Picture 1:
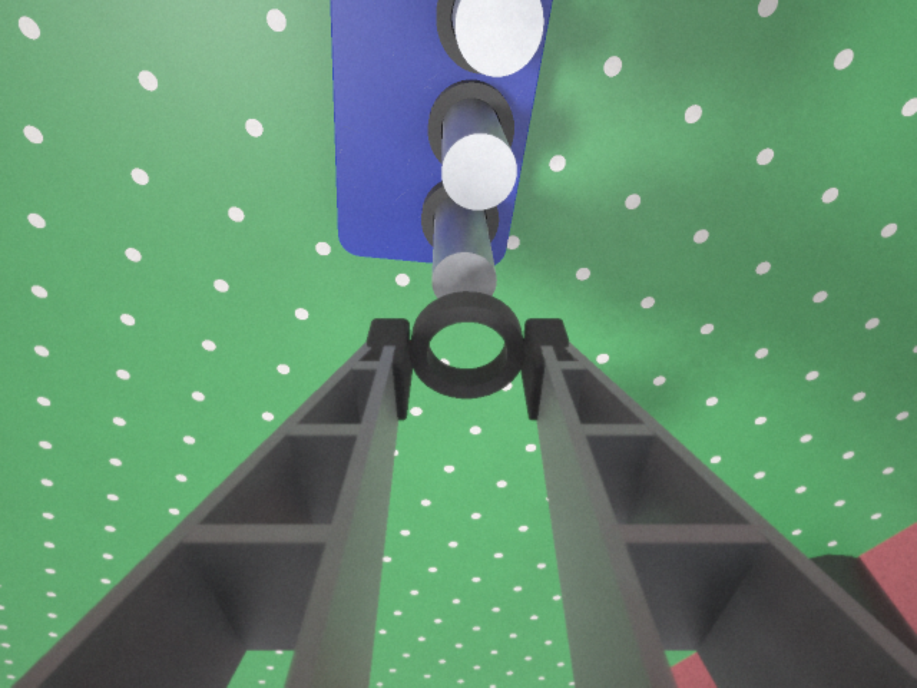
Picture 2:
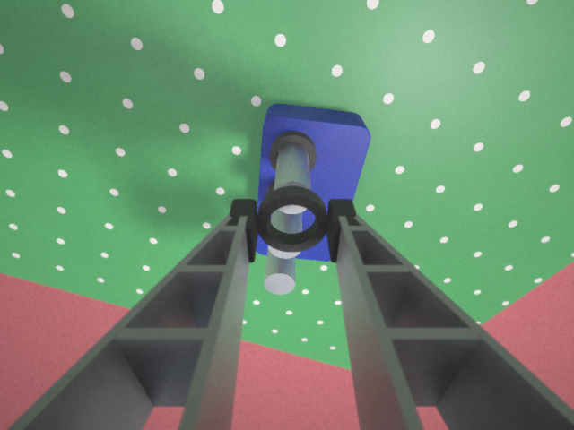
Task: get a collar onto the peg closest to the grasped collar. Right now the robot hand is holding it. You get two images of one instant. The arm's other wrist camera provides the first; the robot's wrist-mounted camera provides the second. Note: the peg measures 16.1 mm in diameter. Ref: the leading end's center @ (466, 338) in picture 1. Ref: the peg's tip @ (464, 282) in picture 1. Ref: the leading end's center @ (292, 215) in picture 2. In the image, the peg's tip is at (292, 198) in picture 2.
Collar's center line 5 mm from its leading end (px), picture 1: (467, 352)
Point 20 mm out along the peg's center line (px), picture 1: (467, 327)
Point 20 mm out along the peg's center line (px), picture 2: (292, 228)
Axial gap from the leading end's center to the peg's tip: 17.8 mm
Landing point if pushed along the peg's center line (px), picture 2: (292, 189)
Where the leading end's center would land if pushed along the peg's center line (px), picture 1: (464, 297)

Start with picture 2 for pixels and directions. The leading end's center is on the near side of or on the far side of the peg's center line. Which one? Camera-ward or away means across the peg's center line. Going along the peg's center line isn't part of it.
Near side

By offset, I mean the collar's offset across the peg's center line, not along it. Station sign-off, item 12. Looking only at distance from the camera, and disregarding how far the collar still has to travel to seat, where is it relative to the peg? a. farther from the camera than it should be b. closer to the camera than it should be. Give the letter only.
b

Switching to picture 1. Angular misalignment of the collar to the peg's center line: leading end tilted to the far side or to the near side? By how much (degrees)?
0.2° to the far side
